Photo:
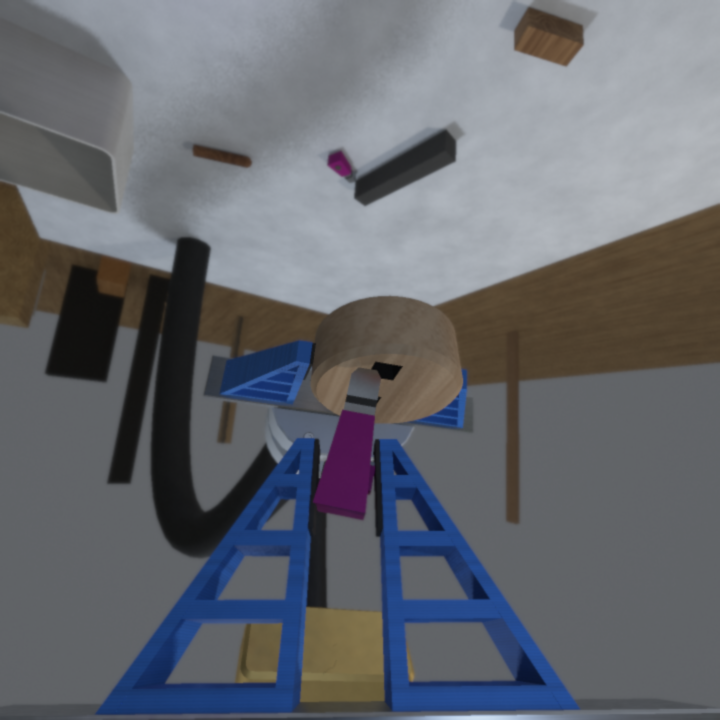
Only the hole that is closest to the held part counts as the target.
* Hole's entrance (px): [384, 371]
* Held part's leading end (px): [367, 373]
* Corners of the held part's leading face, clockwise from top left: [358, 367], [377, 370], [375, 378], [358, 375]
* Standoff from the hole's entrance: 2.3 mm
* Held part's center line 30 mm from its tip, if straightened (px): [367, 472]
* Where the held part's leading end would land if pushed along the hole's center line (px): [367, 366]
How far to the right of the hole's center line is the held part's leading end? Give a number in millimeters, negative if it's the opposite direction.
-5.2
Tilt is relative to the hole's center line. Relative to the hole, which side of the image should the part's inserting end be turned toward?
Left
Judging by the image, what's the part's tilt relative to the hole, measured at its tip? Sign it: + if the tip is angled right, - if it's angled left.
10°
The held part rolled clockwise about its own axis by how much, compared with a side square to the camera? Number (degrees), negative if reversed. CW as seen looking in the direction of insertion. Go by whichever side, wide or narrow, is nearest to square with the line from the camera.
-3
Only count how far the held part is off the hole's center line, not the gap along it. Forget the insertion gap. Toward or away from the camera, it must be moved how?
Away from the camera
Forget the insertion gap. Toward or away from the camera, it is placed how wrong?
Too much toward the camera
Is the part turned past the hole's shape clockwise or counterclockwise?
counterclockwise
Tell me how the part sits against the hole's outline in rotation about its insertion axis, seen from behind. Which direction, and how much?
Counterclockwise, 14 degrees
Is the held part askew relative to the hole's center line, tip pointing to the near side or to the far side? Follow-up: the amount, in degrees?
Near side, 5°
